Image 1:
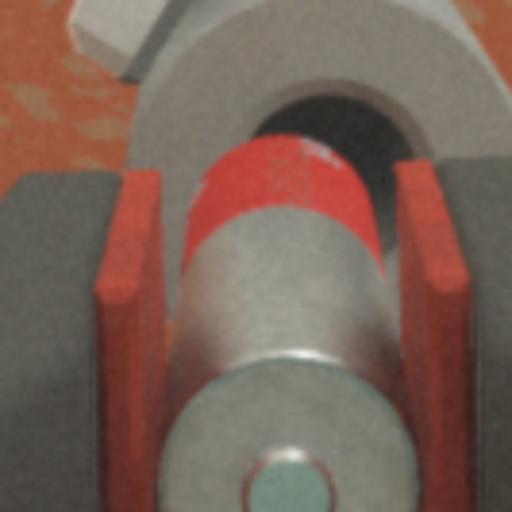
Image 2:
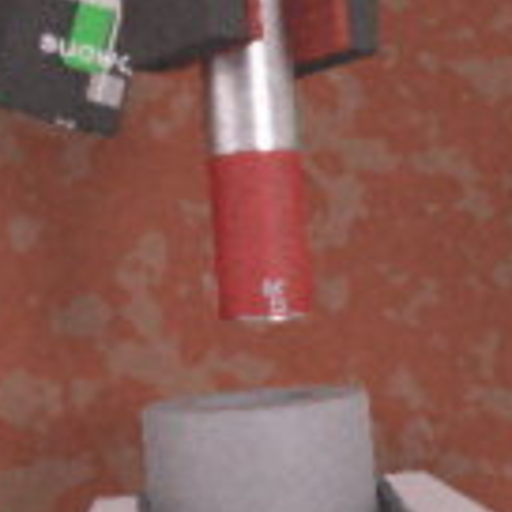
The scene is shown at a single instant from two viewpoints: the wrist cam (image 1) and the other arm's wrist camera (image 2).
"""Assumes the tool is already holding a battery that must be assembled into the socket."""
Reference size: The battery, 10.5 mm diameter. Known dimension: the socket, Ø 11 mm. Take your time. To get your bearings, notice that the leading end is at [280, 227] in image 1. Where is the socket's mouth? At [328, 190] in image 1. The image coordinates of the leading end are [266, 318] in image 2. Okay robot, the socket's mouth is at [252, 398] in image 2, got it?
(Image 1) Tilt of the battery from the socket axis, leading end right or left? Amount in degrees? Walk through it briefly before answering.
Leading end at [280, 227]
30 mm back along its center line: [285, 383]
If it were straight, that would be at [295, 383]
The difference has a component of 10.0 px left
At about 22.61 px/mm, that's 10.0 / 22.61 = 0.4 mm
Its rear end leans asin(0.4 / 30) = 1° that way, so its leading end points right
Final answer: Right, 1°

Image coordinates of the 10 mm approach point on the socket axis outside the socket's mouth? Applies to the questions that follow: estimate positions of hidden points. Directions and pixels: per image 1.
[336, 228]

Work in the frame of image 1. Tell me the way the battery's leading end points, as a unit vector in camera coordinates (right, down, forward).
[0.00, 0.00, 1.00]

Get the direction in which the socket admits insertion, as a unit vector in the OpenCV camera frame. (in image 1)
[-0.02, 0.00, 1.00]

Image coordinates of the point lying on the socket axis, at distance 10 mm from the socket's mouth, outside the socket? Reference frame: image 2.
[244, 306]

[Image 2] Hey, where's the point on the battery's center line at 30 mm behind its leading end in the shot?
[245, 52]

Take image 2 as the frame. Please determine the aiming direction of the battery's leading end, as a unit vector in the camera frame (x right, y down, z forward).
[0.07, 1.00, -0.05]

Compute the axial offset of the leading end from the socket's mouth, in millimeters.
8.5 mm

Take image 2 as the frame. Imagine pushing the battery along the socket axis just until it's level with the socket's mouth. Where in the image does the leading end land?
[273, 394]

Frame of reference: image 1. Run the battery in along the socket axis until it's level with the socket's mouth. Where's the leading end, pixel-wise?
[277, 194]
